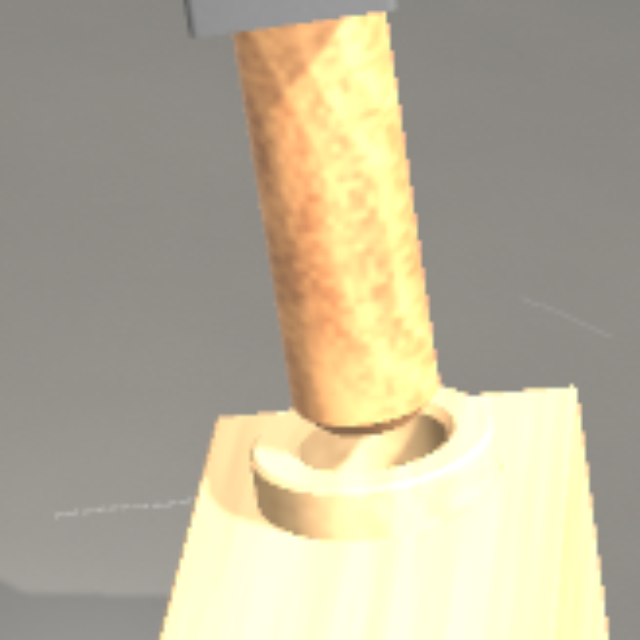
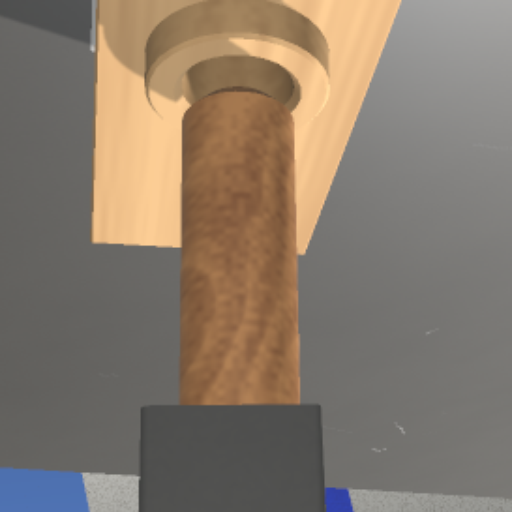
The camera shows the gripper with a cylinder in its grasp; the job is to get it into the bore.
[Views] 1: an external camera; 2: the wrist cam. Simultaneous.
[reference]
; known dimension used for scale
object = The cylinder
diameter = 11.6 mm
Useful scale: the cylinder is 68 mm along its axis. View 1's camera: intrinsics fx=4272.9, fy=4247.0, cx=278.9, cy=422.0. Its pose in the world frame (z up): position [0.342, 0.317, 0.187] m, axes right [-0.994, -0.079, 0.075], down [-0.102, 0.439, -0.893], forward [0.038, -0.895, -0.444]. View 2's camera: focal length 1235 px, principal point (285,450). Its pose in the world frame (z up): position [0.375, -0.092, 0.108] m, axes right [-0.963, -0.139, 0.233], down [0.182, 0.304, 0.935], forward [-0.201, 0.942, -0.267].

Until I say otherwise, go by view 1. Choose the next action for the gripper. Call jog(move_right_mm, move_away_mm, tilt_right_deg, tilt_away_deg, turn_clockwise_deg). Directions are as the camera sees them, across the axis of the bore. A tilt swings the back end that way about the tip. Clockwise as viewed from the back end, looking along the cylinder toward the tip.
jog(0.0, 0.0, 0, 0, 0)

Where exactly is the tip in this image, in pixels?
(368,414)

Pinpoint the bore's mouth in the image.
(371,434)

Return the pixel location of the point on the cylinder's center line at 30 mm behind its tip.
(314,56)

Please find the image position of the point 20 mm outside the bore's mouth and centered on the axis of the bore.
(336,200)

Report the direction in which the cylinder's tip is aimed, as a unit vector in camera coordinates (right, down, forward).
[0.14, 0.90, 0.42]

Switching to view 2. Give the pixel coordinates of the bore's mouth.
(237,94)

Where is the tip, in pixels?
(238,108)

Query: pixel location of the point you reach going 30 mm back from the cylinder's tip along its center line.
(239,379)

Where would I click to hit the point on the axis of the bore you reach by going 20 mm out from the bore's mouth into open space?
(238,268)

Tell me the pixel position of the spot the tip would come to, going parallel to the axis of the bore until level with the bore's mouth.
(237,94)

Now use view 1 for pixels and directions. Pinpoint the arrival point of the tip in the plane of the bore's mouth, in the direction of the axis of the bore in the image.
(371,434)
